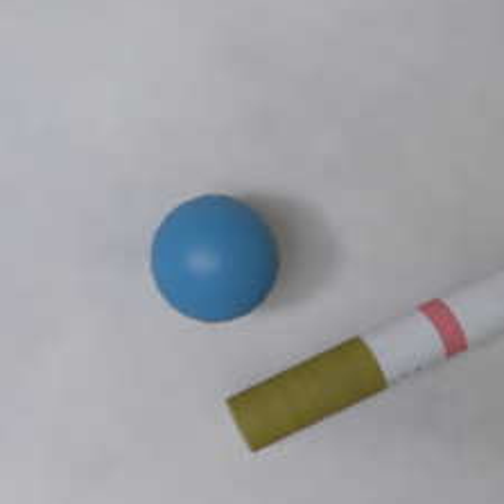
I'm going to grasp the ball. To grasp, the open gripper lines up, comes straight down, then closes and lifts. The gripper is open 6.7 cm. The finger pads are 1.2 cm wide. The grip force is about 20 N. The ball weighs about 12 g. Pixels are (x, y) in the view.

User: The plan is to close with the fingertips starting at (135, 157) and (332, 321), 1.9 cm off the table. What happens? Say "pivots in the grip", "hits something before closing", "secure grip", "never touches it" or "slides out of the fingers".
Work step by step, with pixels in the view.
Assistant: Way in: clear.
The fingers overlap it by 1.5 cm from their tips.
Width at the pads: 3.2 cm
Once gripped, the pads press on it about 15° from head-on.
Weight: about 12 g
Center of mass: (214, 258), 0.7 cm horizontally from the middle of where it's gripped
The pads can hold that.
Answer: secure grip
